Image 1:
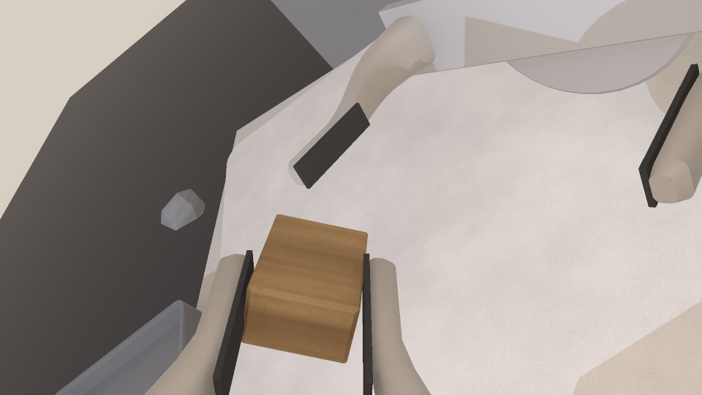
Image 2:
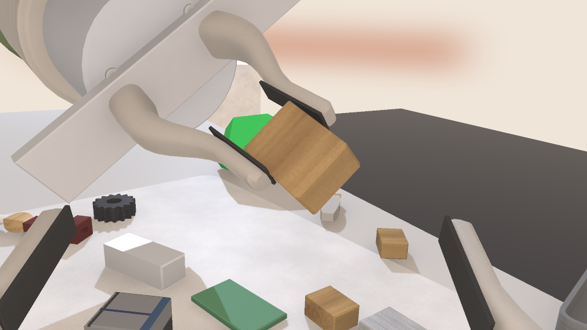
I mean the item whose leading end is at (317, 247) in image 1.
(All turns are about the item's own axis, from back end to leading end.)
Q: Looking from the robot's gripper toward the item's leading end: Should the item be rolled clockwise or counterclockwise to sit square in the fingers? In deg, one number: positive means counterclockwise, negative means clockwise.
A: 9
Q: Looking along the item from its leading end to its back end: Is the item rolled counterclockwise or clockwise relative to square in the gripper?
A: counterclockwise
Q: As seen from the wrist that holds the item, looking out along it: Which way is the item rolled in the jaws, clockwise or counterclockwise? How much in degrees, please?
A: 9° clockwise
